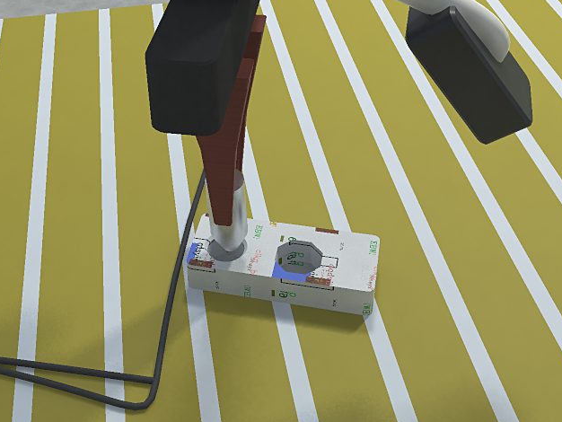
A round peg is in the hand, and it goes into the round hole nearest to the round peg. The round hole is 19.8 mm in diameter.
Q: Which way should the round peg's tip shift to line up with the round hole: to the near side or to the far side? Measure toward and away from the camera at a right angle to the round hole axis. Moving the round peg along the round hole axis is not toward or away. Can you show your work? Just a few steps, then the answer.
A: Leading end at (230, 245), round hole at (225, 246)
Gap along the axis ≈ 3.6 mm
Pushed straight in, it lands at (230, 250)
Its miss has a component of 4.3 px to the near side
Scale that way ≈ 1.34 px/mm
Offset = 4.3 / 1.34 = 3.2 mm
So: far side
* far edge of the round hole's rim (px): (225, 233)
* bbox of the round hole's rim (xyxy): [207, 233, 244, 259]
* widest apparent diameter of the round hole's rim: 37 px
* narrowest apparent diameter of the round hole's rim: 26 px
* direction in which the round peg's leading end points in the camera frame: [0.11, 0.79, 0.60]
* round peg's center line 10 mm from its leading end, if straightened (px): (230, 231)
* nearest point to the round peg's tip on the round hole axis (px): (225, 241)
